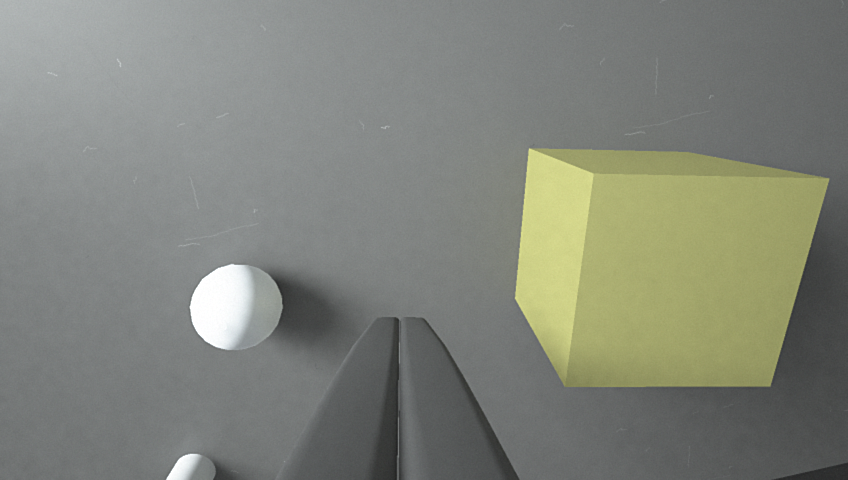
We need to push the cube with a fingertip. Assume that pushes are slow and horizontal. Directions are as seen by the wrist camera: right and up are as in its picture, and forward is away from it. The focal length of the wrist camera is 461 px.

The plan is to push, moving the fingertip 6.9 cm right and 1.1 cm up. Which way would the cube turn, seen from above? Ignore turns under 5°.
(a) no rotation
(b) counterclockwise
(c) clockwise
a

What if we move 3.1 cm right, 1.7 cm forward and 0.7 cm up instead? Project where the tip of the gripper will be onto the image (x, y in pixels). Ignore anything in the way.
[498, 296]

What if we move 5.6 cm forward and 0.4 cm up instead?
[406, 291]

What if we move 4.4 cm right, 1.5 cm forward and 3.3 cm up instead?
[537, 215]

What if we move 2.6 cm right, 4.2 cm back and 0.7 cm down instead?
[517, 402]

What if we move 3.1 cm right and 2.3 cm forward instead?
[493, 313]

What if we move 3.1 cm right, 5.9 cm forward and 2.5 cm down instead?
[480, 360]

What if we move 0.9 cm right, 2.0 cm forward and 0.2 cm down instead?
[429, 320]
